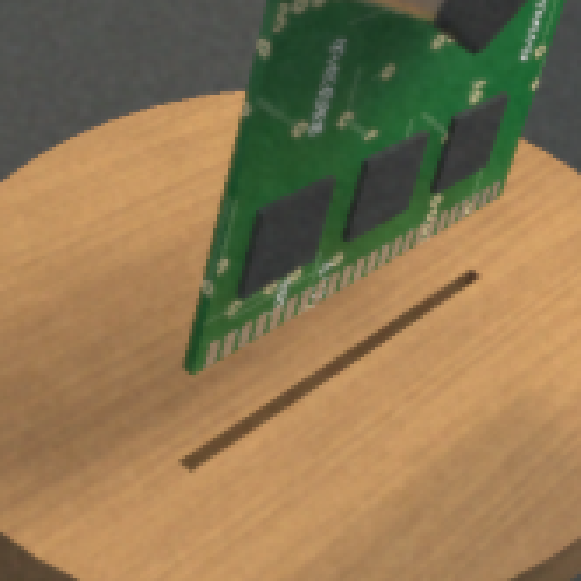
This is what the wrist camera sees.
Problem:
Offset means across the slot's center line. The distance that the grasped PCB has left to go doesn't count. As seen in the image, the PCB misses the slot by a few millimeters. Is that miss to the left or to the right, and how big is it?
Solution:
To the left, 2.0 mm
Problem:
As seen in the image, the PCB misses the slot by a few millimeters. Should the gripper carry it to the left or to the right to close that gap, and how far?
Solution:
To the right, 2.0 mm
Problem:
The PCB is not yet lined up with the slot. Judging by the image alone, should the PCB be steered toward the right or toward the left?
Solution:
Toward the right
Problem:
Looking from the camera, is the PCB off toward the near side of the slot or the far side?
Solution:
Near side
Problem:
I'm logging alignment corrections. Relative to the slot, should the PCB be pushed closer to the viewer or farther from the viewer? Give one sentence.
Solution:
It should be pushed farther from the viewer.
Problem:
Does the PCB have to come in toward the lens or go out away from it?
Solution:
out
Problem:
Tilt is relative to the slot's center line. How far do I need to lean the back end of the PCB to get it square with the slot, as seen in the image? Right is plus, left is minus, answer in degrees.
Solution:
3°
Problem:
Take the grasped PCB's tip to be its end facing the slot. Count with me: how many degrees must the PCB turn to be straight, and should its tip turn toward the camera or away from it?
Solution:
2 degrees, away from the camera.
